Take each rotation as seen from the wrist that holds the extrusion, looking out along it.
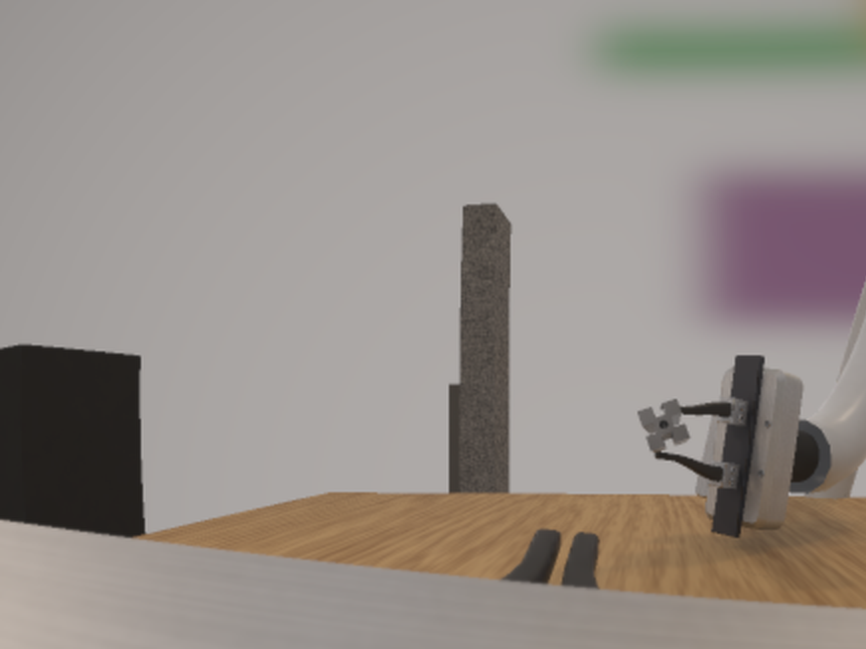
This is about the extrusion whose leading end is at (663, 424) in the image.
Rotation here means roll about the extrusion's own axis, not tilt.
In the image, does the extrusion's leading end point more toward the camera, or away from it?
Toward
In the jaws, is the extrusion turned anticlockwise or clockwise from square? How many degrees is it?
27° clockwise
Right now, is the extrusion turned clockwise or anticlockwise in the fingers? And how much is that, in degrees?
27° clockwise
